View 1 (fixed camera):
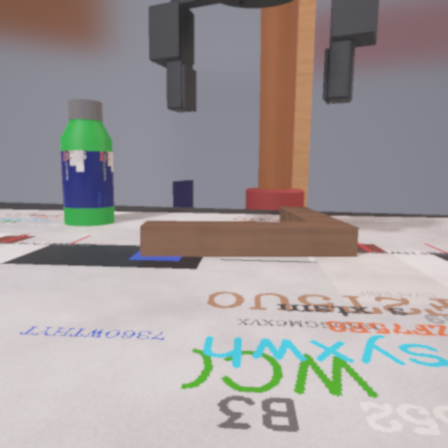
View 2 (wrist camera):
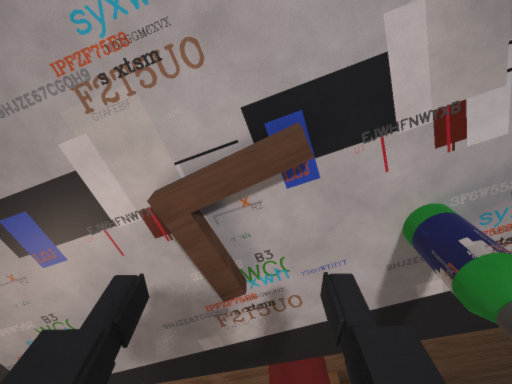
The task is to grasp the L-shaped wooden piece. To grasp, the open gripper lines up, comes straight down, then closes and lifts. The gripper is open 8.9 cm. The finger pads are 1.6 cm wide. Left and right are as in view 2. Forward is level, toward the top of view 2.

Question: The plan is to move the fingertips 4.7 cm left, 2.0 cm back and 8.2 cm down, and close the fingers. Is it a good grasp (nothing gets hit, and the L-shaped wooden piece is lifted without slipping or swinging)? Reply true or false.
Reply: true

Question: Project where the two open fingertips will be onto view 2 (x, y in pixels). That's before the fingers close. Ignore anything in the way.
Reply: (129, 227) and (238, 226)

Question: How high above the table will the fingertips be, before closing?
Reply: 0.7 cm
